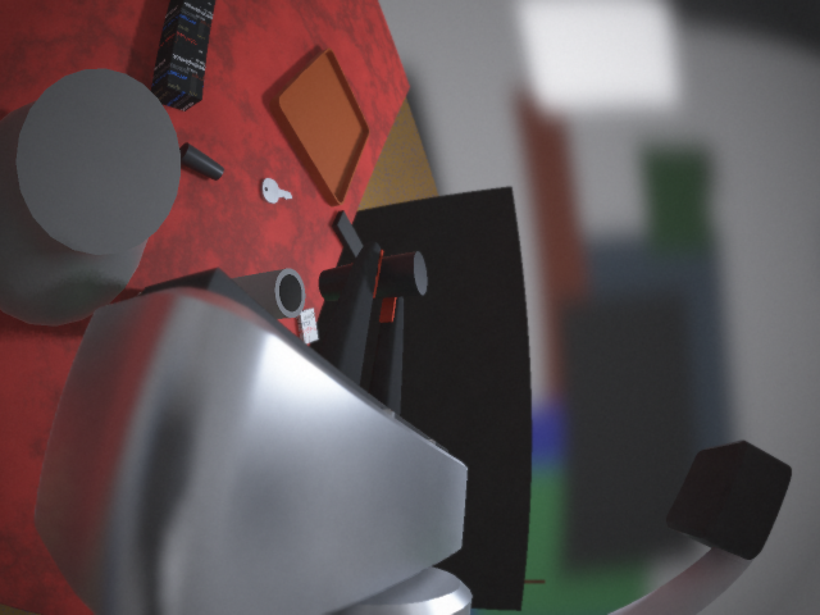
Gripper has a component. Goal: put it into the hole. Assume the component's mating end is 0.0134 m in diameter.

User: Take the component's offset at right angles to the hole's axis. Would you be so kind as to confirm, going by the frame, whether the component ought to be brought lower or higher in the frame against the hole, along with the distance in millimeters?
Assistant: Lower, 1 mm
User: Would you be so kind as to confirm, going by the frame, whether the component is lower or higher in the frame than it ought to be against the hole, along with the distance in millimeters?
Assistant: Higher, 1 mm
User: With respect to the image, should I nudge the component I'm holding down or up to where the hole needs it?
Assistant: down
